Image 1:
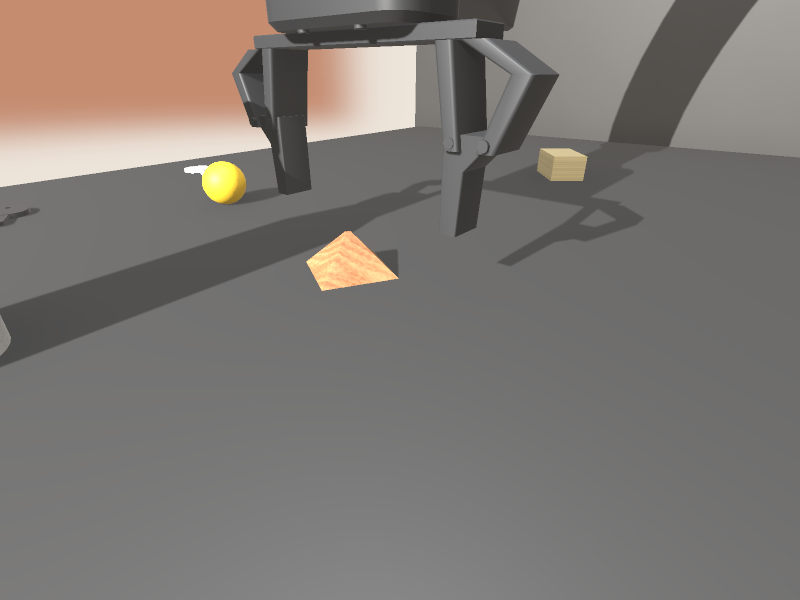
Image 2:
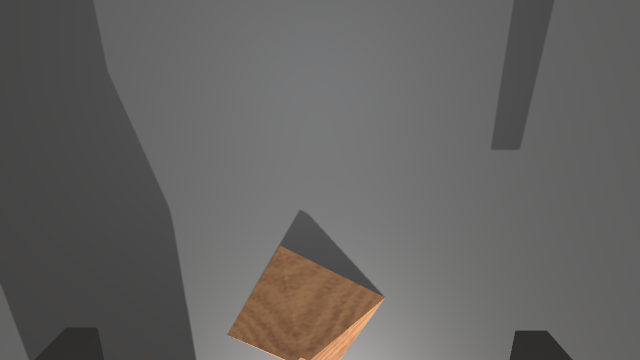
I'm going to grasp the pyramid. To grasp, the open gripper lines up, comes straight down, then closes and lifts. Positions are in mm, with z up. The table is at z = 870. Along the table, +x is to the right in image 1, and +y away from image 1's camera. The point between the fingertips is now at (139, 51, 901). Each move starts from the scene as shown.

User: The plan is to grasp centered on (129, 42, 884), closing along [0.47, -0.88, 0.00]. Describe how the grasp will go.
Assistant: It slips out of the fingers as they lift.

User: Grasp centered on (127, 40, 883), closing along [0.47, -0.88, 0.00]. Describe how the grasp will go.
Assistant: It slips out of the fingers as they lift.

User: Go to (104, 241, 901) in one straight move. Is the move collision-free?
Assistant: Yes
